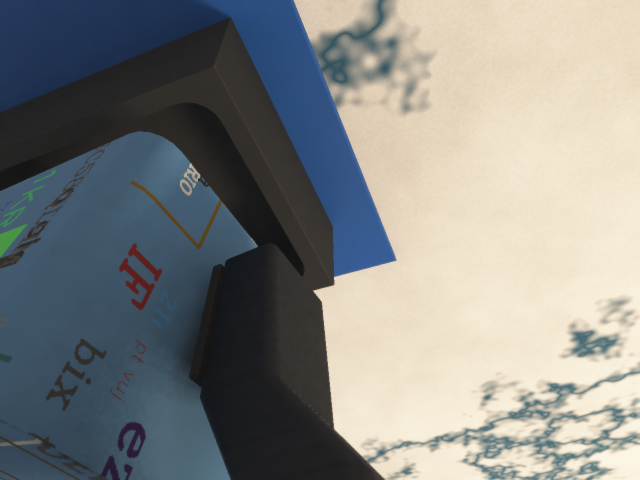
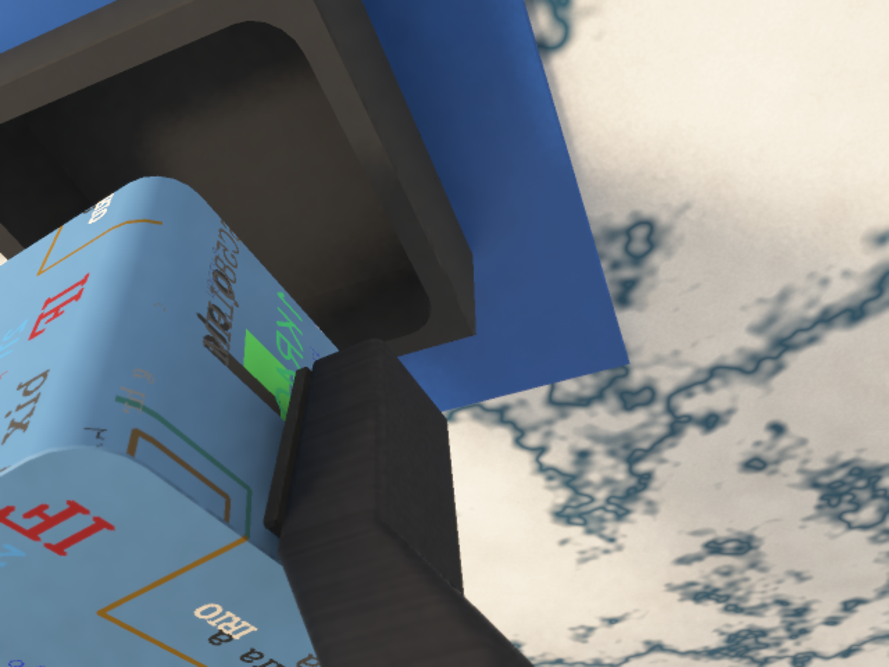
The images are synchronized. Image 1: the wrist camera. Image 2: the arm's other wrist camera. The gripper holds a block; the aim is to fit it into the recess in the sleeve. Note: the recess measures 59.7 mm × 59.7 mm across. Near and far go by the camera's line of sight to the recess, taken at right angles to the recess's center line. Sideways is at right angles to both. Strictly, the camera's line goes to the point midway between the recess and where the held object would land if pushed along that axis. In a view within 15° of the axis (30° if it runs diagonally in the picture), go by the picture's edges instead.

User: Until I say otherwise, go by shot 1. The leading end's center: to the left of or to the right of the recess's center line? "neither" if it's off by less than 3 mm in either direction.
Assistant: neither

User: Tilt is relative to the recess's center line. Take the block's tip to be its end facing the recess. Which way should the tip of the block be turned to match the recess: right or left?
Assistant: Left

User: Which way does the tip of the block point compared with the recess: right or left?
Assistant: Right

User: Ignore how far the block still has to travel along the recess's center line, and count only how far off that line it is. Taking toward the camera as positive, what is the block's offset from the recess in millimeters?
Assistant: 12.0 mm

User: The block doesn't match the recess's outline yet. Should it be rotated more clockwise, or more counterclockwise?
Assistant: It should be rotated more clockwise.

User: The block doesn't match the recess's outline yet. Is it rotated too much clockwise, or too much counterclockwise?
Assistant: It's rotated too much counterclockwise.

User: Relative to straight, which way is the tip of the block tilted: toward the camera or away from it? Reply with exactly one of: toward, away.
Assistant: toward

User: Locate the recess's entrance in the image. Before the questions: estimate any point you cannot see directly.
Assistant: (160,233)

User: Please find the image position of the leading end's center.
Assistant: (147,279)

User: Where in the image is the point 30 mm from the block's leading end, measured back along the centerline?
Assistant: (73,416)

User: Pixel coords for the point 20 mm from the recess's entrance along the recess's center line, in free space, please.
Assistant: (140,292)

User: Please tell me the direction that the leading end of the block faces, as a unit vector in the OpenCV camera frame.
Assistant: [0.17, -0.71, 0.68]

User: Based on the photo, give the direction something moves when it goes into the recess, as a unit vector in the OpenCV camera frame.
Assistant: [0.00, -0.68, 0.73]

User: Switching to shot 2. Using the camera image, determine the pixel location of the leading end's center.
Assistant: (150,405)

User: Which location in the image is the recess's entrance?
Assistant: (212,246)

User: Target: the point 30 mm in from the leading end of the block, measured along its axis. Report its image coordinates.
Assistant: (113,579)

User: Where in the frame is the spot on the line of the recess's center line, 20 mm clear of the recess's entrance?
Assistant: (179,325)

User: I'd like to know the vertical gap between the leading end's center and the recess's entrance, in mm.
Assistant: 26.1 mm

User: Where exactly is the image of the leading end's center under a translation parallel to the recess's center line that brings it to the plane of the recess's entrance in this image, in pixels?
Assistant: (195,296)

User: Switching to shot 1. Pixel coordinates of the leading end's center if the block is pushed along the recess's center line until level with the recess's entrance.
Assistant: (173,200)

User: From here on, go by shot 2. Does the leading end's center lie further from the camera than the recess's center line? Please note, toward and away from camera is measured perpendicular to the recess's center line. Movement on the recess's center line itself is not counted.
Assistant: Yes

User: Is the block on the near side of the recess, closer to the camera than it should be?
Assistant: No
